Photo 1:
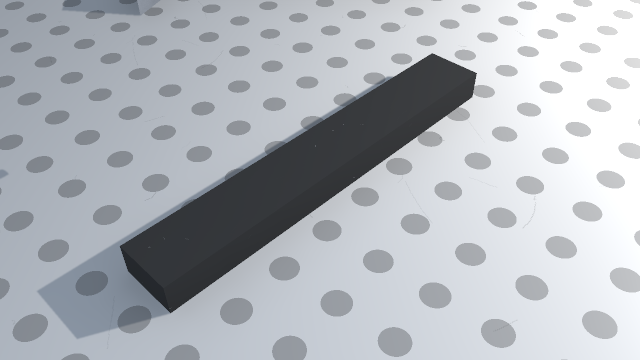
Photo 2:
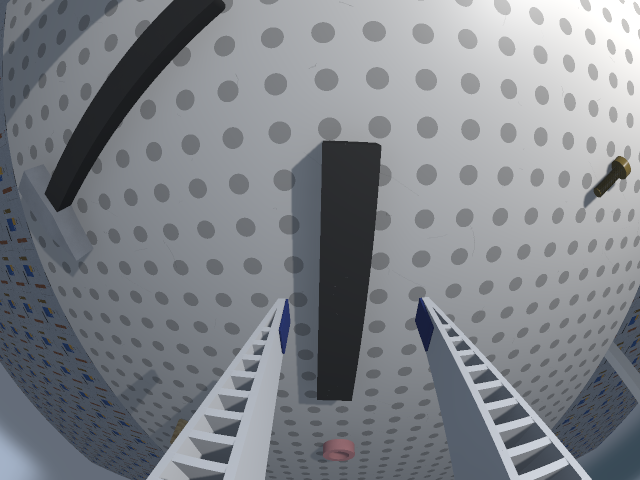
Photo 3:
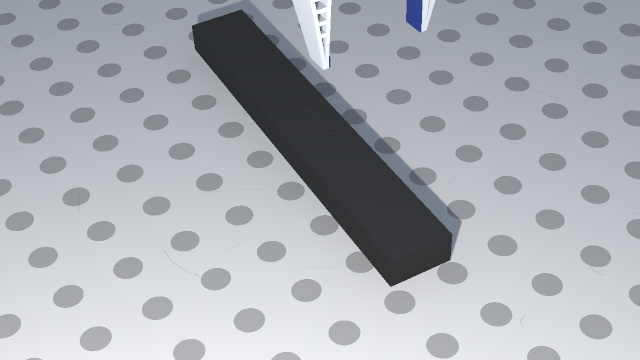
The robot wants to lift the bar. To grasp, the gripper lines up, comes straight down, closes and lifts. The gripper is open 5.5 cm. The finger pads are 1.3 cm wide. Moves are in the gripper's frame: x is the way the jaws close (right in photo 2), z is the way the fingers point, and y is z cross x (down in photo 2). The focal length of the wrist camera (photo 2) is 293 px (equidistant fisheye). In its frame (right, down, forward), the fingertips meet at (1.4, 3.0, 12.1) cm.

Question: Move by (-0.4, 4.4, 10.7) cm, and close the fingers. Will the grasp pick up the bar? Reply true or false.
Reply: true
